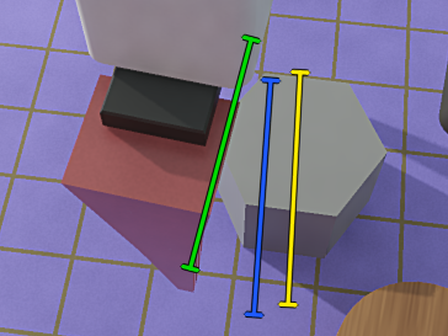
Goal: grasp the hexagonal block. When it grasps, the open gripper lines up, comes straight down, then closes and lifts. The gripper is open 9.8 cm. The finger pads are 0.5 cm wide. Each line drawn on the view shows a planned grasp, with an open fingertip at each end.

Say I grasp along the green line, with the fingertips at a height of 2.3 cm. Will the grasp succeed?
No
